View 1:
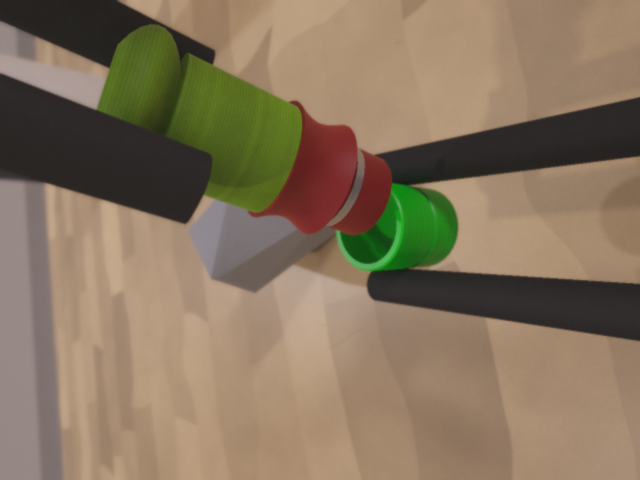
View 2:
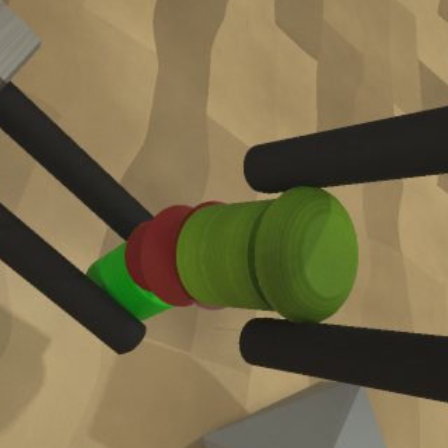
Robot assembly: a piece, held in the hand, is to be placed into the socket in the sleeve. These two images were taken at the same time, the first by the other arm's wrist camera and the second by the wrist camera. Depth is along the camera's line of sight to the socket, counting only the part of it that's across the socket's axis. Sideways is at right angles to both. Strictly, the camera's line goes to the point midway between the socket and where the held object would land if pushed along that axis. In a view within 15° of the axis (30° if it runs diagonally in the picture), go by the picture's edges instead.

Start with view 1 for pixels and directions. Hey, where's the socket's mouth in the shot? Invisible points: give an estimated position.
(366, 226)
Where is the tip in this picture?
(365, 197)
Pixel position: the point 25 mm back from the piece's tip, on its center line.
(259, 153)
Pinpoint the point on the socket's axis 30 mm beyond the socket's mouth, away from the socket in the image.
(259, 222)
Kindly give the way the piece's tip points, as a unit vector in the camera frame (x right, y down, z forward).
[0.83, 0.27, 0.49]
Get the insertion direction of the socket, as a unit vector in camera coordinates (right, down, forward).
[0.74, 0.00, 0.67]
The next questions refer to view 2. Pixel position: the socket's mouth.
(163, 266)
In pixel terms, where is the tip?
(153, 256)
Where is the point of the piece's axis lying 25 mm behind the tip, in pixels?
(224, 255)
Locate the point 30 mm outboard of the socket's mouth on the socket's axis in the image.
(243, 222)
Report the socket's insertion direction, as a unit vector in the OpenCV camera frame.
[-0.59, 0.32, 0.74]
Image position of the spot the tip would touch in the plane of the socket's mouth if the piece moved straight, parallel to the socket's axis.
(135, 266)
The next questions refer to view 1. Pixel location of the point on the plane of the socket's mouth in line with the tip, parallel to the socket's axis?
(389, 199)
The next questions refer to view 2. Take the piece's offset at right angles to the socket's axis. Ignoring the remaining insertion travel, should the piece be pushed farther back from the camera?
Yes.
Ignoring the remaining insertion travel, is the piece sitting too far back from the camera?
No.
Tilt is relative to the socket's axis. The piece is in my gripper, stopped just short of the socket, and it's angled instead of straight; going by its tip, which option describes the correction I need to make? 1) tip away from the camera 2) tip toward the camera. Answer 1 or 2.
2
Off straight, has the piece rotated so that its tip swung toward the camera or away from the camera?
Away from the camera
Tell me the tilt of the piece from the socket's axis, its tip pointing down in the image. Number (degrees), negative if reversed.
-17
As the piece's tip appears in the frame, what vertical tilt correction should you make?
Tip tilted down
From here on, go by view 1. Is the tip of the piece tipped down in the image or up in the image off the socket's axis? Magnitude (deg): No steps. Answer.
15 degrees down
